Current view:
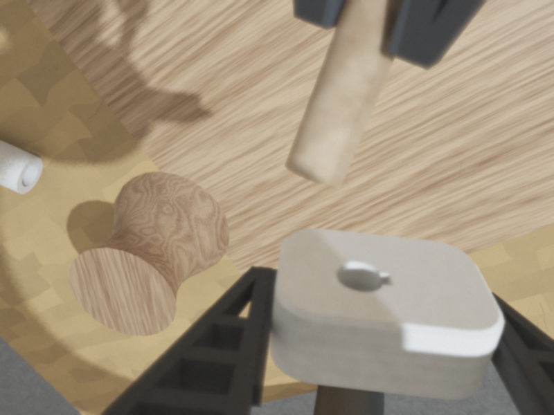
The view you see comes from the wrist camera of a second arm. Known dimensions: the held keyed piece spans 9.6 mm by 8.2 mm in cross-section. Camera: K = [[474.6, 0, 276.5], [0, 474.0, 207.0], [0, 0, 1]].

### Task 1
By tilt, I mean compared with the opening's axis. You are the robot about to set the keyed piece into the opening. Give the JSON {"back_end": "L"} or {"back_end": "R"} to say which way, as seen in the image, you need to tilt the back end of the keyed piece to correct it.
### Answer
{"back_end": "L"}

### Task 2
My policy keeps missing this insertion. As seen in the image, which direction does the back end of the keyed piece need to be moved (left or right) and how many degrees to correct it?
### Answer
Left, 13 degrees

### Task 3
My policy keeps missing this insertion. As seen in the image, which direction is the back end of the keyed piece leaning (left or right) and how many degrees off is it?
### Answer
Right, 13 degrees

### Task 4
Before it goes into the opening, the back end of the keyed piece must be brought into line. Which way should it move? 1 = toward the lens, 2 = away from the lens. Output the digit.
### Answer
1

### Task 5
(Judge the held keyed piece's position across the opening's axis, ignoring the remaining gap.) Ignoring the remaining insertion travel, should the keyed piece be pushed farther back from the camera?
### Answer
Yes.

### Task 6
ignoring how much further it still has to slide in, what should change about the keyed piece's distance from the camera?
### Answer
make it farther

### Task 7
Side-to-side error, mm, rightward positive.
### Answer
-11.7 mm

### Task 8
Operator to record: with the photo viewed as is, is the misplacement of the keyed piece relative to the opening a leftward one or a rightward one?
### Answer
Leftward
